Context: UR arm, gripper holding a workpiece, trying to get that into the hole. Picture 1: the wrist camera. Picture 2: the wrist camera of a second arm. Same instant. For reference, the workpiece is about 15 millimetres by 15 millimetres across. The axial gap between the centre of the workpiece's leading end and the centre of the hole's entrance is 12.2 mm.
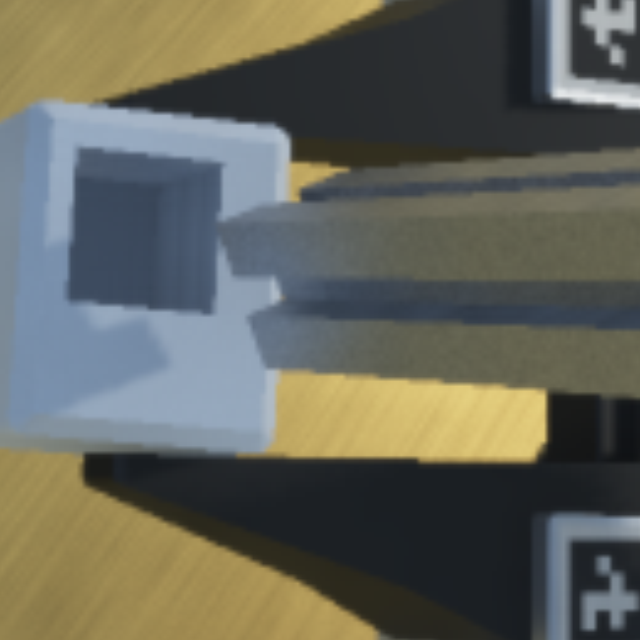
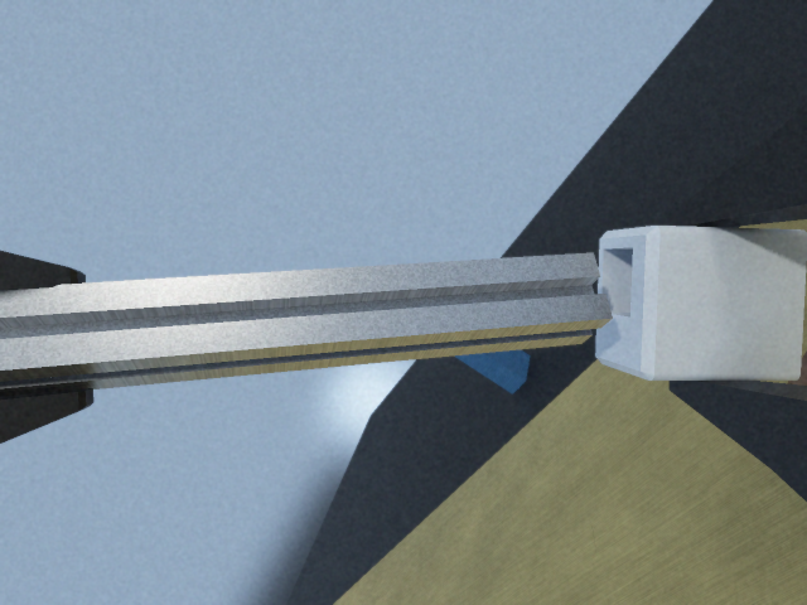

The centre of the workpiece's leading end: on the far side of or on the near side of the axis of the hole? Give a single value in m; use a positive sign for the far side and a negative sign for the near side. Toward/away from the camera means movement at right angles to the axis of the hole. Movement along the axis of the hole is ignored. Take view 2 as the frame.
-0.012

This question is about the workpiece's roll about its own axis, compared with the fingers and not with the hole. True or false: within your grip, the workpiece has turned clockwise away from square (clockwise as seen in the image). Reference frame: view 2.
False

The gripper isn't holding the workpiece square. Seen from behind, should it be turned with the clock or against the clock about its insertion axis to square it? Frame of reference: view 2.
It should be turned with the clock.

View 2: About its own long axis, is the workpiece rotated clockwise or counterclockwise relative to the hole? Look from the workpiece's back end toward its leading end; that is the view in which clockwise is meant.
Counterclockwise

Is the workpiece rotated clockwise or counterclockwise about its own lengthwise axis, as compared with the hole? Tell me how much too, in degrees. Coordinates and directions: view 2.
Counterclockwise, 27°

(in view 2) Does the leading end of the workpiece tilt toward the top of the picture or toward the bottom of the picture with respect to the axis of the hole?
Up

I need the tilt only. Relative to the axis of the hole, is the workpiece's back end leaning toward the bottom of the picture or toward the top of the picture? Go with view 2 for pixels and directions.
Down

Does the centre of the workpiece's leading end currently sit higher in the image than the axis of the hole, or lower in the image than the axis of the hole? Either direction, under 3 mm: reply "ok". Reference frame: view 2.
Lower

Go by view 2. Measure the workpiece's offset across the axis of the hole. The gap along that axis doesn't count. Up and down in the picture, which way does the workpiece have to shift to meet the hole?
Up

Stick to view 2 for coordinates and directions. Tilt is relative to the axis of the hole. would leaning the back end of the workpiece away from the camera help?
yes

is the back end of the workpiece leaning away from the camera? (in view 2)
no
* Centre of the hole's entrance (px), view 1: (145, 230)
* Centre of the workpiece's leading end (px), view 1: (304, 269)
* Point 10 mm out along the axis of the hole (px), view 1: (178, 220)
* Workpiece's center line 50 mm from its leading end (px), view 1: (600, 268)
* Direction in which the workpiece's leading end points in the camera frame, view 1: [-0.38, -0.01, 0.92]
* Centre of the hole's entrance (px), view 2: (616, 281)
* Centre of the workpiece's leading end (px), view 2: (587, 299)
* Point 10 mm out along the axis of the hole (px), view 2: (575, 280)
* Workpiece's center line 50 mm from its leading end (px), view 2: (359, 317)
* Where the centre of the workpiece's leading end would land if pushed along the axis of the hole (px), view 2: (640, 300)
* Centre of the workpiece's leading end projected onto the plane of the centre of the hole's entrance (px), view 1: (259, 279)

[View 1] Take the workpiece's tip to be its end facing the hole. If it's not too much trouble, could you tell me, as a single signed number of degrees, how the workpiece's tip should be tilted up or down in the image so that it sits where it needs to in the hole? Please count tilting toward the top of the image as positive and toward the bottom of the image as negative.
-6°

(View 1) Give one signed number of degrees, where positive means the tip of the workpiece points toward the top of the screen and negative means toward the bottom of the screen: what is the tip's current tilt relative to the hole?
6
